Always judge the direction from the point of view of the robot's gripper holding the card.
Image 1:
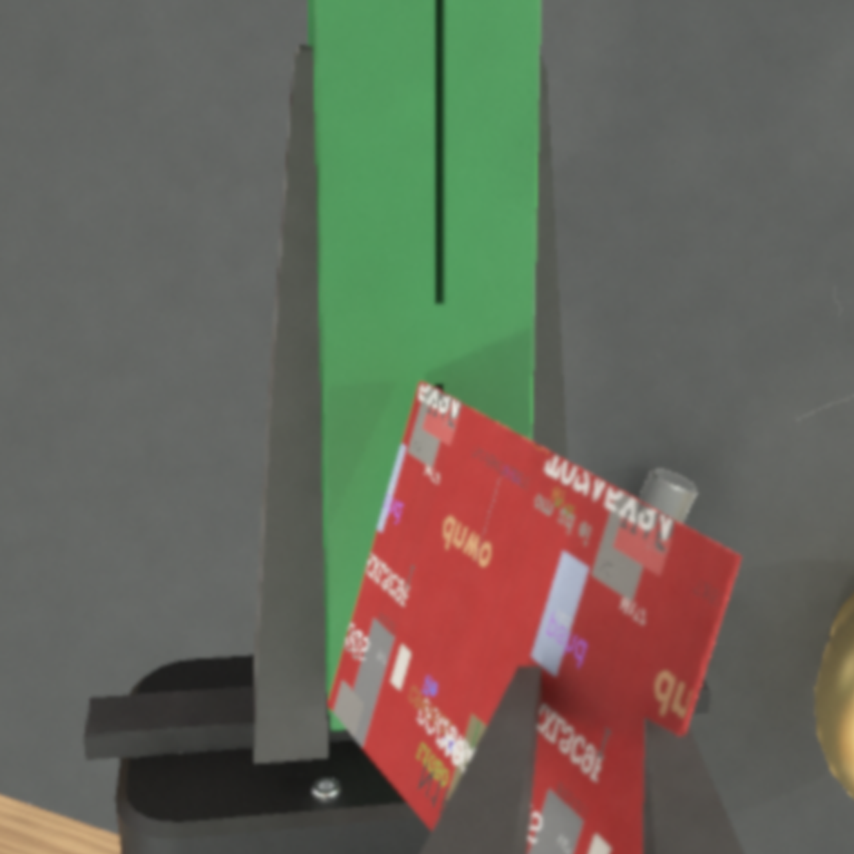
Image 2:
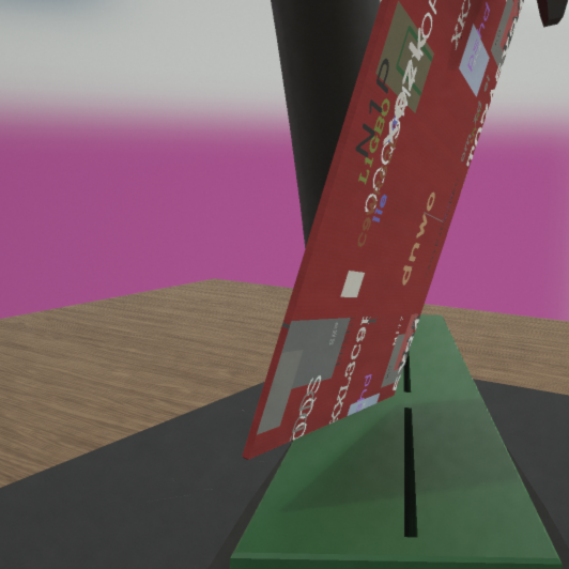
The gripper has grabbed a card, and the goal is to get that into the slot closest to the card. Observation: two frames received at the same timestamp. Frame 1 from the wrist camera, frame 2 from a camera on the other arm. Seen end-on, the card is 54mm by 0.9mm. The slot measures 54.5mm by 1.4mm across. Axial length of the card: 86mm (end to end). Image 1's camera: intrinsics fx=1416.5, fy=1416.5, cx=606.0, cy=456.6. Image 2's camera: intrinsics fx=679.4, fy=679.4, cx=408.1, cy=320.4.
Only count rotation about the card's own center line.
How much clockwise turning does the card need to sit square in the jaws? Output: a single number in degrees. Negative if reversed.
-17.1
